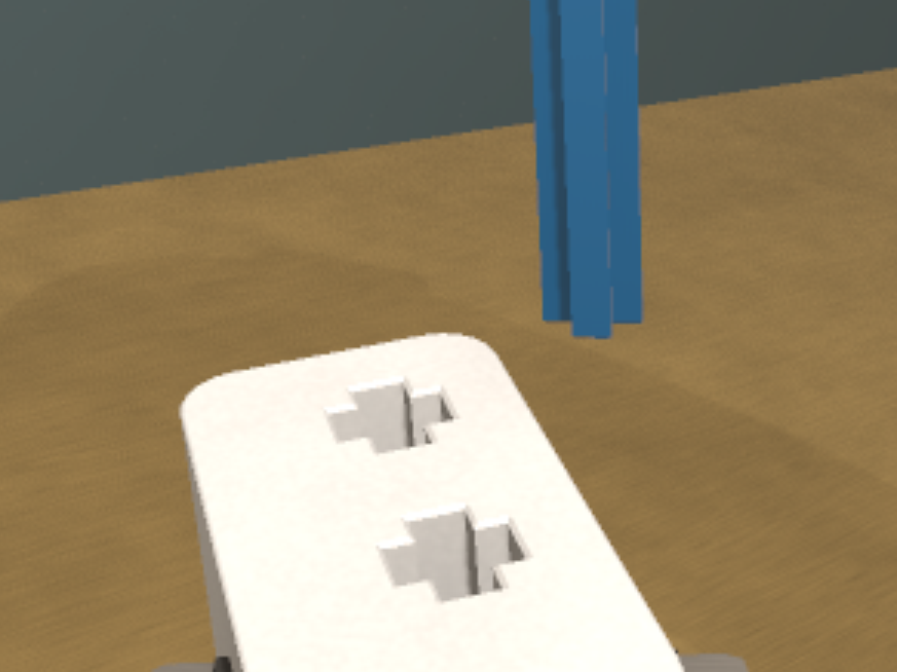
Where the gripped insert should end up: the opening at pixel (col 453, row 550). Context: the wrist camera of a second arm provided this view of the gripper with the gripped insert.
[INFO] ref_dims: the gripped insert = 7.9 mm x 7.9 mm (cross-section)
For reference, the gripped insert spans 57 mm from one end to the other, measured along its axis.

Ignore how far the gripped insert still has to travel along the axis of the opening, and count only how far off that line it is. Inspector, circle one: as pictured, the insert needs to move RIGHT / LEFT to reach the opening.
Left
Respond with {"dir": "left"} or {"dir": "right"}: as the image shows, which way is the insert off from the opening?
{"dir": "right"}
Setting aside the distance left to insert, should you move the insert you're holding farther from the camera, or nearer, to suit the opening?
Nearer
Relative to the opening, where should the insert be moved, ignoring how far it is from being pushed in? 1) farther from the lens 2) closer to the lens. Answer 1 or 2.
2
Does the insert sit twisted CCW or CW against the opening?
It sits twisted 21.9° CW.
